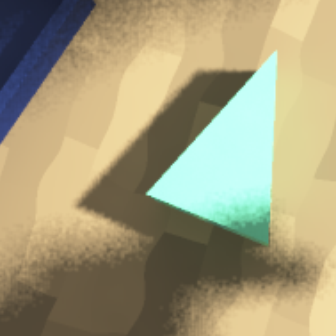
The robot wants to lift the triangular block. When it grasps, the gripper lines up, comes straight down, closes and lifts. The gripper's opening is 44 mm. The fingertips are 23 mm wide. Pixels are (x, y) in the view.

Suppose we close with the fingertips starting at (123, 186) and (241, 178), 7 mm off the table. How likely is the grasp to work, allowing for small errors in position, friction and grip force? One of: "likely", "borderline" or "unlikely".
unlikely
